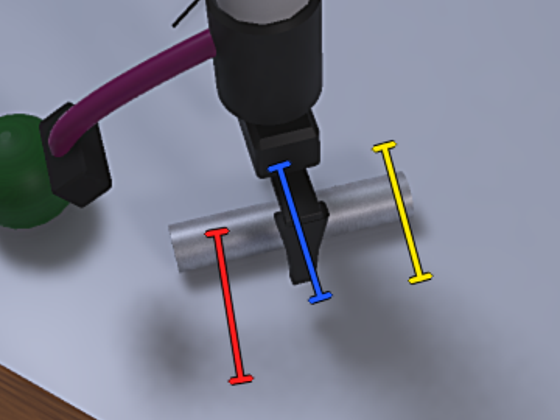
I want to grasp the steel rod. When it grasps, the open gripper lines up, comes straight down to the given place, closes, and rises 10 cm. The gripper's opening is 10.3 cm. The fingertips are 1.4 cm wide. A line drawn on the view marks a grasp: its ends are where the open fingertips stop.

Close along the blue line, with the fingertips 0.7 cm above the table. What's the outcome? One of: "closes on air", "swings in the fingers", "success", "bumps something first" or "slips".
success
